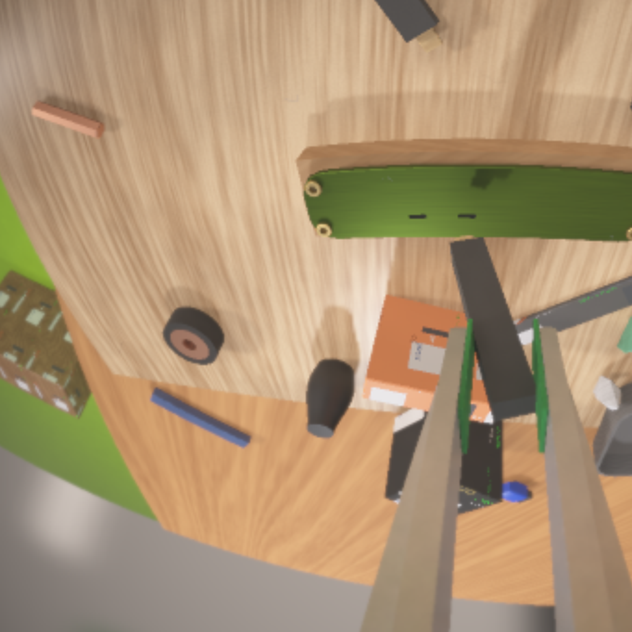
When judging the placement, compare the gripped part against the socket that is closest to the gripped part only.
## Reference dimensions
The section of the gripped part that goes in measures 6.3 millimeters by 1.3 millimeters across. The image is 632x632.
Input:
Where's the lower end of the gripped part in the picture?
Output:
(463,237)
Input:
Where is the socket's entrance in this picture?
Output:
(466,216)
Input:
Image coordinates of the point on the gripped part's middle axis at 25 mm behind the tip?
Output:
(478,287)
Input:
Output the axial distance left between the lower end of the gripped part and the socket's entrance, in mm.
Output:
11
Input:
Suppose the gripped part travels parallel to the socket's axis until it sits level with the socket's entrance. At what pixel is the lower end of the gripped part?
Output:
(465,219)
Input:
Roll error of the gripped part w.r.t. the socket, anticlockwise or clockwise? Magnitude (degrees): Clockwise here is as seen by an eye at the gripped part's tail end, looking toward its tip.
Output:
Can't tell exactly from this view: probably between 12.0° clockwise and 17.0° anticlockwise. I'd look again from closer, or from another side.
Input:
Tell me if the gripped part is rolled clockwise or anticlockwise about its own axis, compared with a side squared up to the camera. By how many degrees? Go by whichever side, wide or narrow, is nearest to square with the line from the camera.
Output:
Hard to tell from this view: somewhere between 31.0° clockwise and 1.0° clockwise. I'd look again from closer, or from another side.
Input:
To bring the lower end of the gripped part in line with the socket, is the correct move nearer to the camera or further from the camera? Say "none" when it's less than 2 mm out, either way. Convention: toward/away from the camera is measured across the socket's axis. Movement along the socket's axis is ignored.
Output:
none
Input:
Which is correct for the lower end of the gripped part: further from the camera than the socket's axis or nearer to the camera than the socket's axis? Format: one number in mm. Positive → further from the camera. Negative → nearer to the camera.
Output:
1
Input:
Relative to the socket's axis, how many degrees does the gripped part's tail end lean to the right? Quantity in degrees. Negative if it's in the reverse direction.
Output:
13.6
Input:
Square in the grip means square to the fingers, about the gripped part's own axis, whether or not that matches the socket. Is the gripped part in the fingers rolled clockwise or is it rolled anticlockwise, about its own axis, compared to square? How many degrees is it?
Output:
Can't tell exactly from this view: probably between 25.0° clockwise and 4.0° anticlockwise. I'd look again from closer, or from another side.
